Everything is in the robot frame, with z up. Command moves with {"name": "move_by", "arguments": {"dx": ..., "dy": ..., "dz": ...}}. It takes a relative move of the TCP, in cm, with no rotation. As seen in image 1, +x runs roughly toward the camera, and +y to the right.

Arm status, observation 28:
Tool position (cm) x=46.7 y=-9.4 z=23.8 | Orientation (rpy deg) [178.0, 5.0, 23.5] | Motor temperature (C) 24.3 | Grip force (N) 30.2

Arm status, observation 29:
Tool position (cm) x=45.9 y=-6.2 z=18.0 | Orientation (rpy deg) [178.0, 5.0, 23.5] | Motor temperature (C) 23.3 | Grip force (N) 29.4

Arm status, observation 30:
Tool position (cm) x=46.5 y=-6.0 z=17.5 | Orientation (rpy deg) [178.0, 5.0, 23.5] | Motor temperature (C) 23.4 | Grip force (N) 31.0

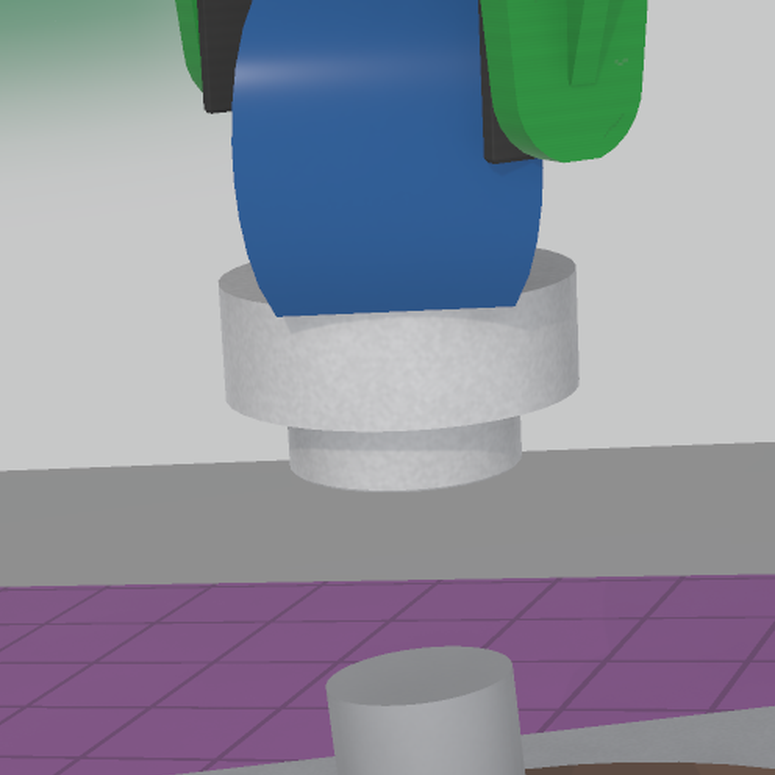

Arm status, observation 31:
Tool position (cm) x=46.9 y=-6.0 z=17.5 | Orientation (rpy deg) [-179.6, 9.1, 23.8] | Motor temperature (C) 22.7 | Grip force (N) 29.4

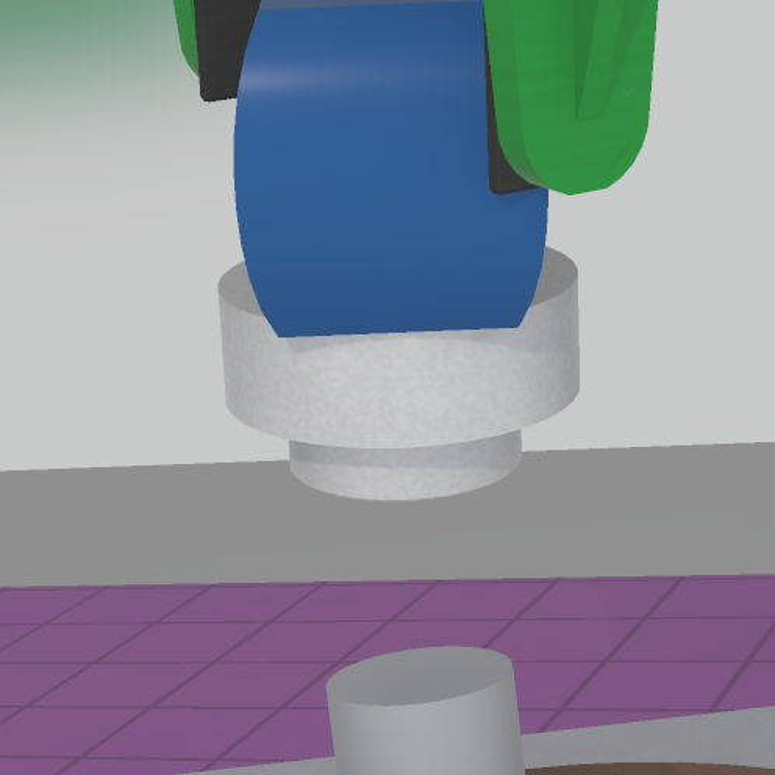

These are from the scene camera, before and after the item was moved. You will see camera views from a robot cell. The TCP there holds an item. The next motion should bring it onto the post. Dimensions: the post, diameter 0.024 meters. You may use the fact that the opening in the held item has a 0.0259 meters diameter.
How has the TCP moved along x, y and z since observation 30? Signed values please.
x=0.4 y=0.0 z=0.0
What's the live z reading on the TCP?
17.5
